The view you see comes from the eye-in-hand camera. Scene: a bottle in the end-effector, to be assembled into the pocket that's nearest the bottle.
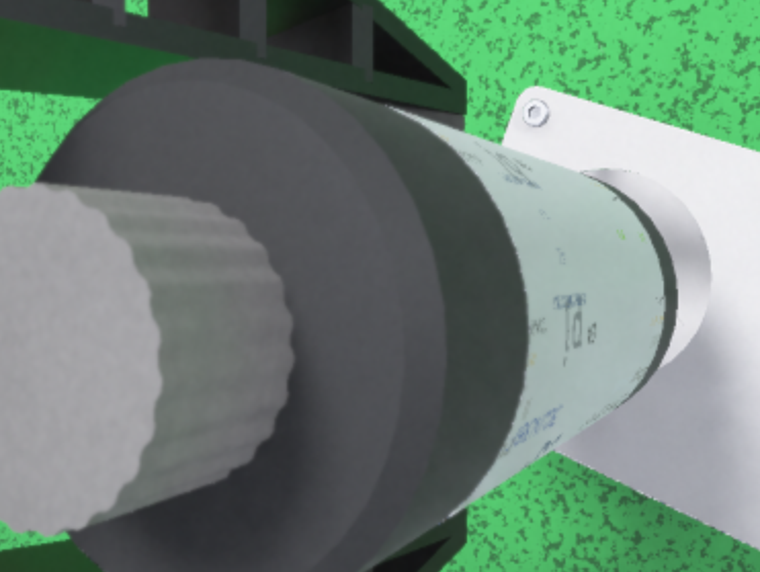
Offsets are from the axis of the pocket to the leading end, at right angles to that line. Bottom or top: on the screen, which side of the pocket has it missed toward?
bottom
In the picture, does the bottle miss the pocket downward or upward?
It misses downward in the picture.
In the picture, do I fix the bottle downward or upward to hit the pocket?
Fix it upward in the picture.
